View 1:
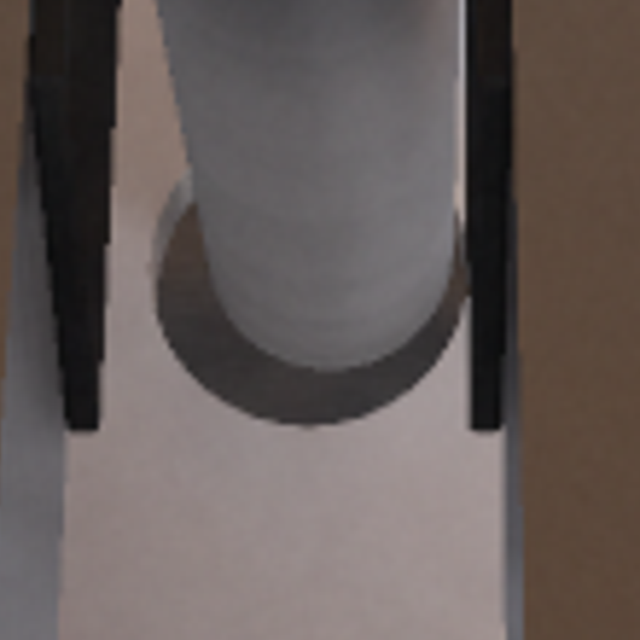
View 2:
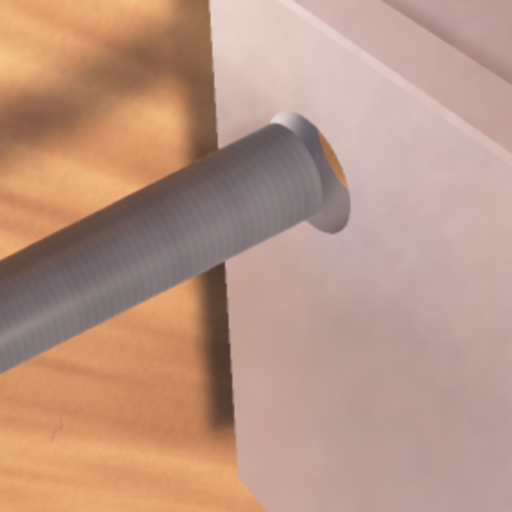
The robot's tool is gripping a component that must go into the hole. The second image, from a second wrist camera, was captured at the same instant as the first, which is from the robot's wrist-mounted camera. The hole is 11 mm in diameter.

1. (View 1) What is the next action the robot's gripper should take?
It's lined up and straight, so guide it straight in.
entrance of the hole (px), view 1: (309, 267)
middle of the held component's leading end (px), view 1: (330, 247)
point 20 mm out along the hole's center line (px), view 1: (294, 121)
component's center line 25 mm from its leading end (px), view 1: (313, 53)
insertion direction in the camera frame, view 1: [0.00, 0.32, 0.95]
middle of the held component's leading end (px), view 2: (291, 170)
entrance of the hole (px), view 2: (307, 172)
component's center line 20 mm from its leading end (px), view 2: (71, 281)
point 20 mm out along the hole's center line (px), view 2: (88, 283)
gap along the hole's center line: 1.3 mm
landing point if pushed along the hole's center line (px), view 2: (304, 163)
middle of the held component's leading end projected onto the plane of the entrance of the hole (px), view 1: (331, 256)
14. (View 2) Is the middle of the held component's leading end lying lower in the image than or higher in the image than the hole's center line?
higher
